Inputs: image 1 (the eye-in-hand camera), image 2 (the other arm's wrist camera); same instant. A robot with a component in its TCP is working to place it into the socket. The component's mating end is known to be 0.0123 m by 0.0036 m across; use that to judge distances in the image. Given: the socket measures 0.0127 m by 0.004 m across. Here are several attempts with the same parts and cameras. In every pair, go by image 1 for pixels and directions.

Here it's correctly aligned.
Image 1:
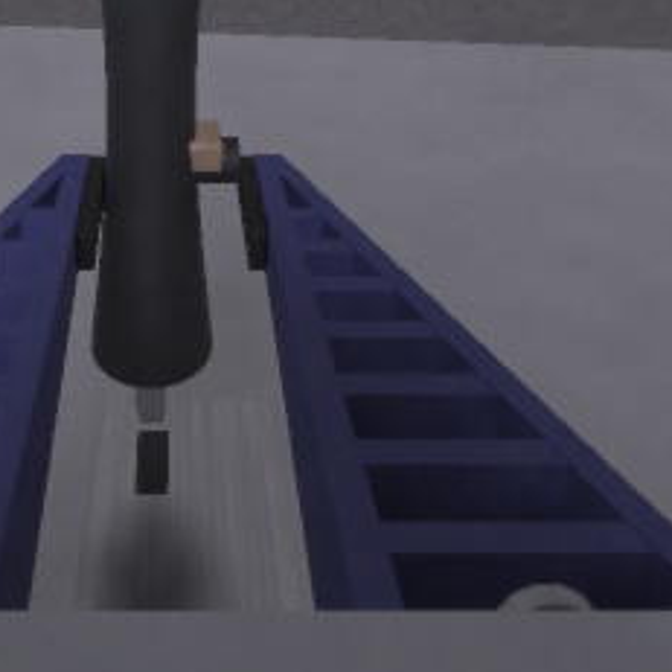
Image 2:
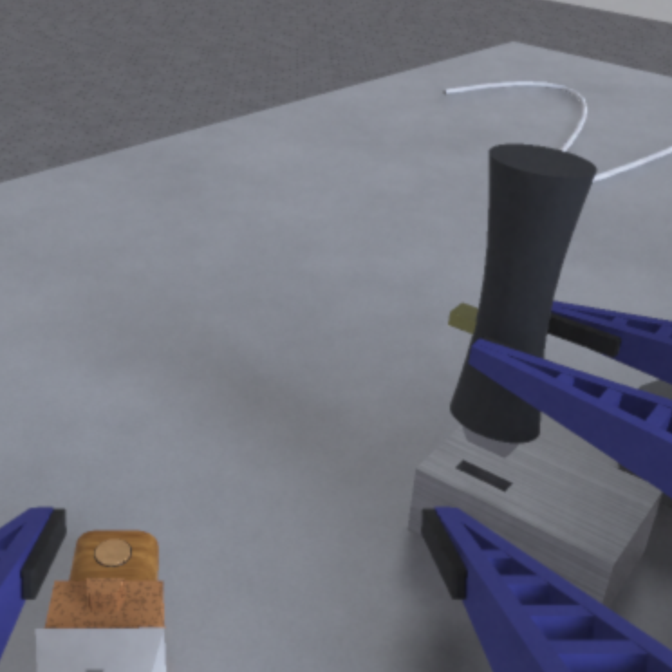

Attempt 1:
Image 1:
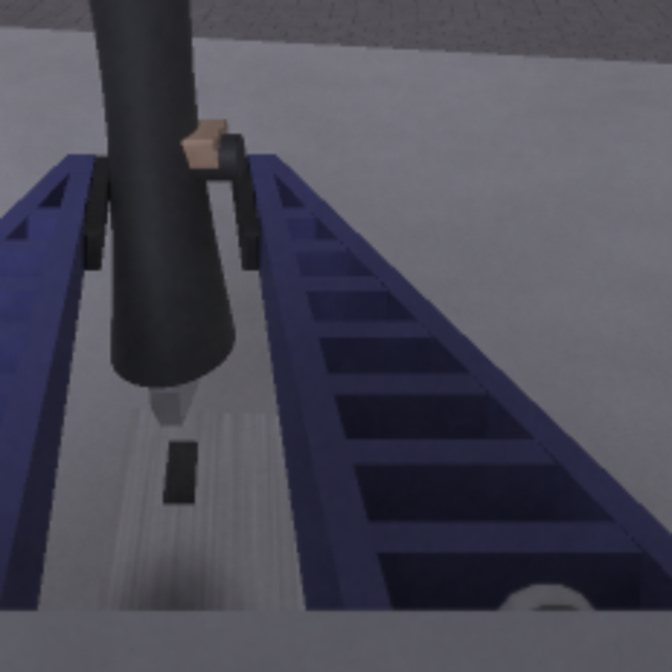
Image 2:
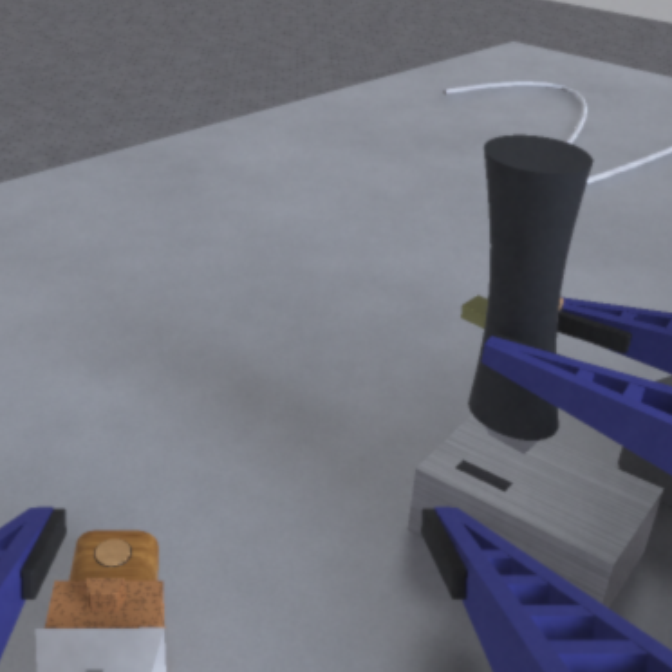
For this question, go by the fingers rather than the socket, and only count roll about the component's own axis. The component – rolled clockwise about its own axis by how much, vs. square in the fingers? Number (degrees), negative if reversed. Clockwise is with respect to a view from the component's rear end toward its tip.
13
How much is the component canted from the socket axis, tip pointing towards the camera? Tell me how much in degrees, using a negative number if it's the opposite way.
3
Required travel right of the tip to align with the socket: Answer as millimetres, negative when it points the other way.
0
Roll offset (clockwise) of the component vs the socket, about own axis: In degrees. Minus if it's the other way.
10

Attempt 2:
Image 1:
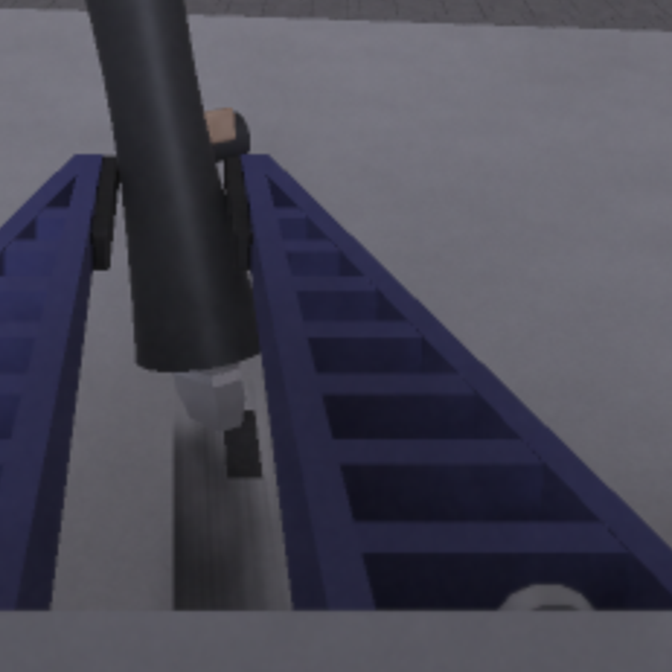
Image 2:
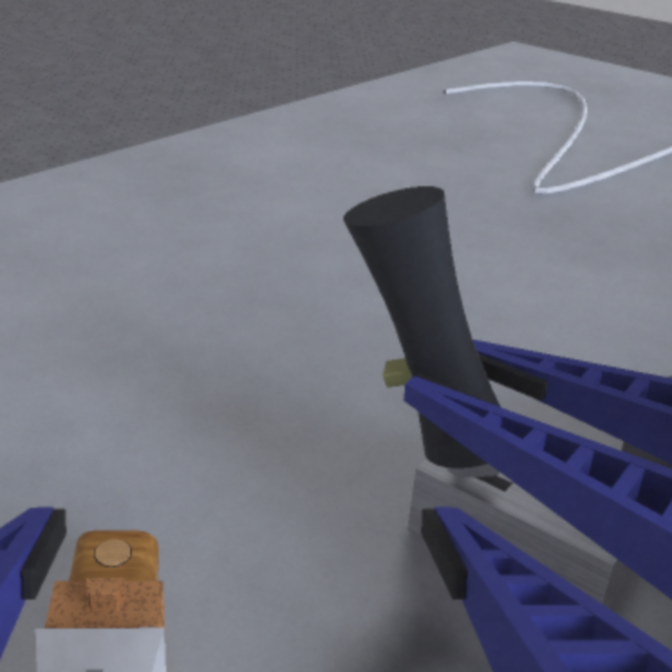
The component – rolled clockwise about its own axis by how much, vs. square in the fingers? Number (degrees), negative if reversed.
-22
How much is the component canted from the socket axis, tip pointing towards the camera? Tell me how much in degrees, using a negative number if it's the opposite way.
18
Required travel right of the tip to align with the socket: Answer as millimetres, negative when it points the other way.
3
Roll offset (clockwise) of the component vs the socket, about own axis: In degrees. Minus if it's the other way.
-24

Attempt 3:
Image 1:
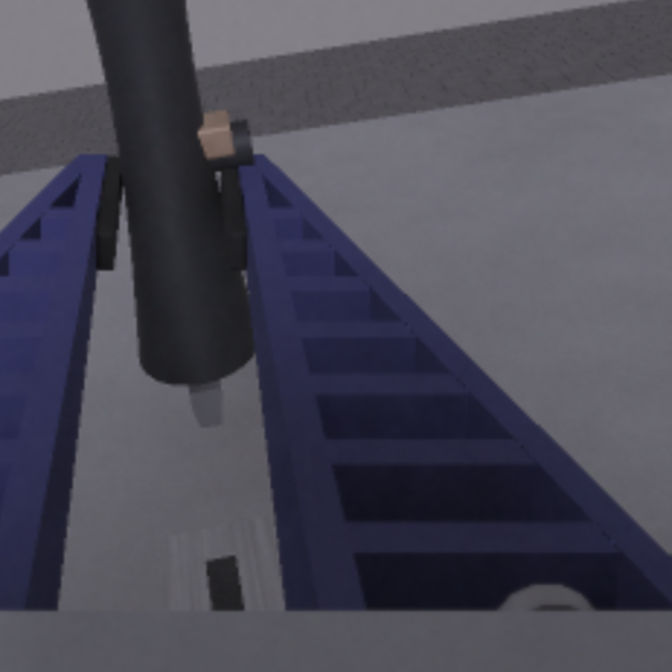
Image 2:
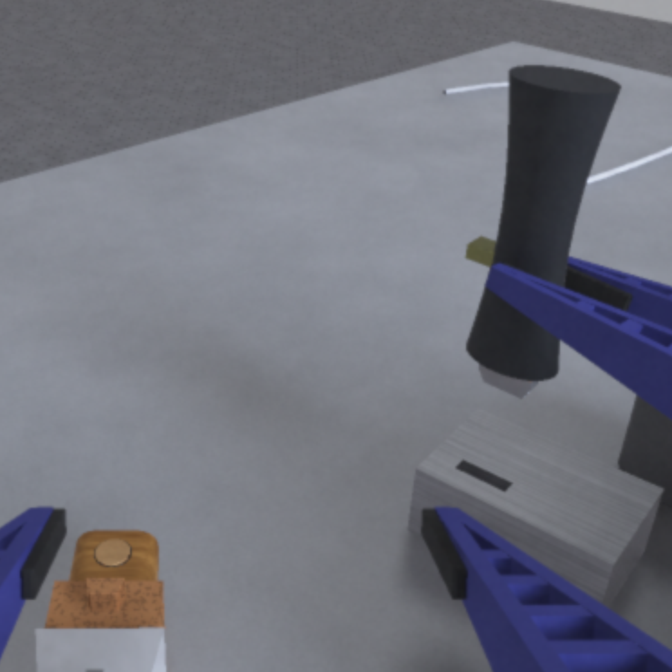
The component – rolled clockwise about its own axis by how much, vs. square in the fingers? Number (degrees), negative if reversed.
0
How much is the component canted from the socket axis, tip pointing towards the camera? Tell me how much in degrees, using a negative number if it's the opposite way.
0
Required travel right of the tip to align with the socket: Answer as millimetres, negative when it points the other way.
-2
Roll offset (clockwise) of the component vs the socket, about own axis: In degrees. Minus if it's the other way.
3

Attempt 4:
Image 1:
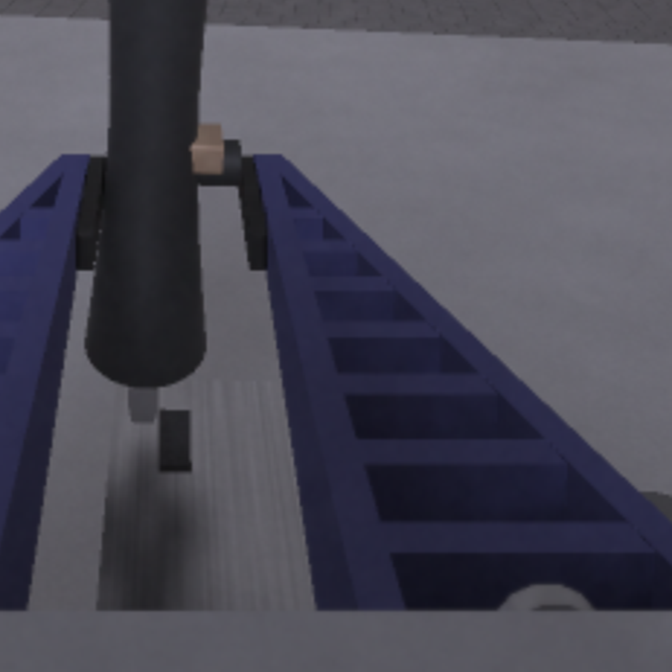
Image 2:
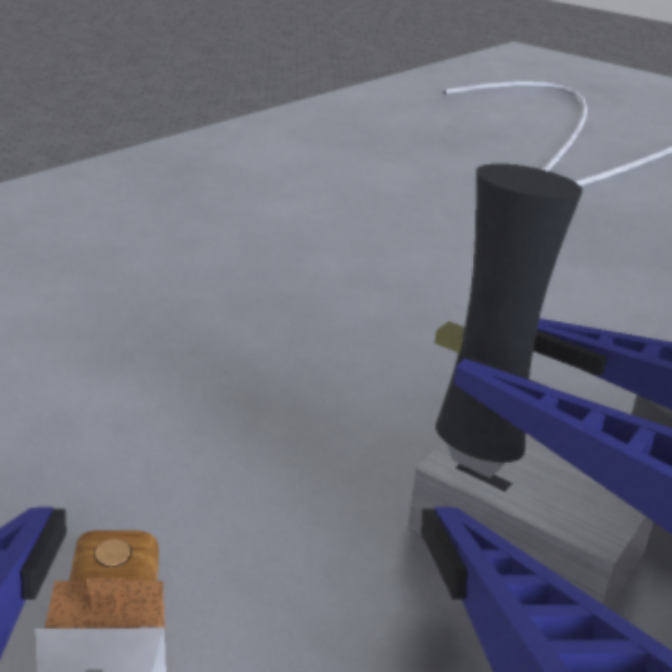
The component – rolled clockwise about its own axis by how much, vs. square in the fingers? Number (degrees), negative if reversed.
0
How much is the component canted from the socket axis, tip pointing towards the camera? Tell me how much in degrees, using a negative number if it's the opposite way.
0
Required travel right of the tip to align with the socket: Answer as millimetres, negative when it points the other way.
4
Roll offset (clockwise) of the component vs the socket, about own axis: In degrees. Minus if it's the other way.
0

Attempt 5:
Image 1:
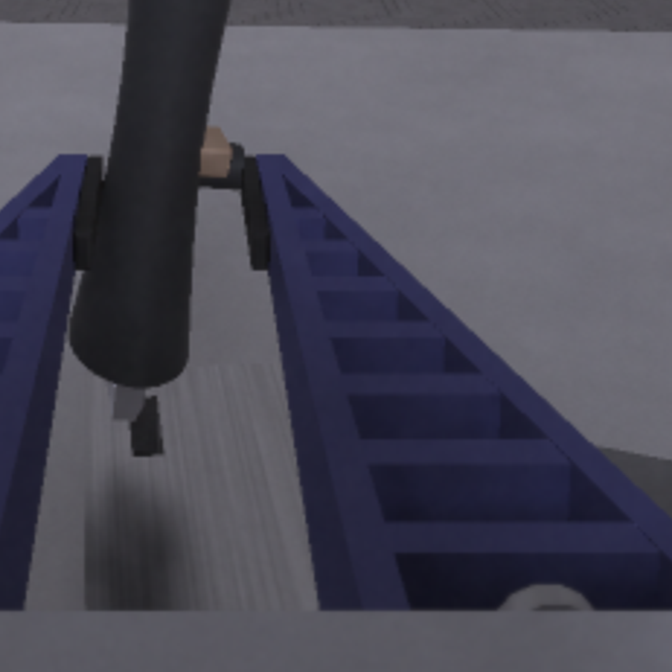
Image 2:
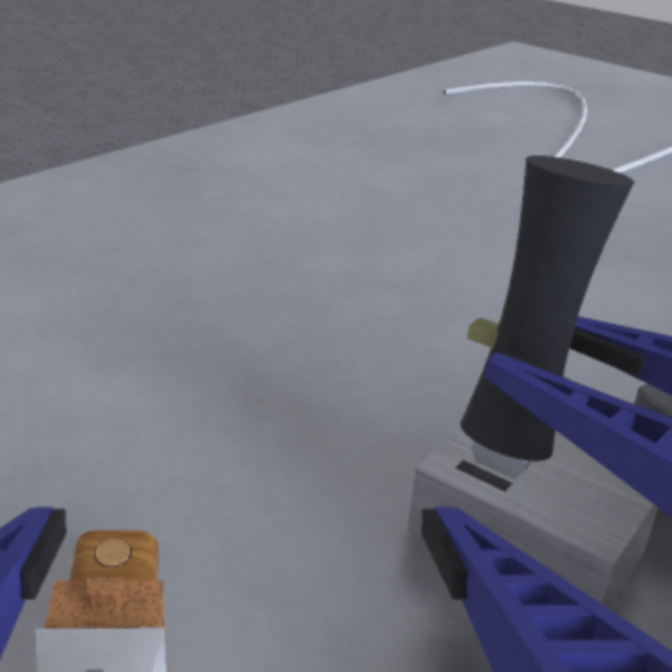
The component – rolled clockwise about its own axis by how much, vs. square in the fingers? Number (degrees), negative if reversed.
-9
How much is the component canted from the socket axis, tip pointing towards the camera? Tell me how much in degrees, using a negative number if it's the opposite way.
-1
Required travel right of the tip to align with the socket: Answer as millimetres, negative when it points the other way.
3
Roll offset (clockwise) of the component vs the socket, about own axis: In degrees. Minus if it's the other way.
-4
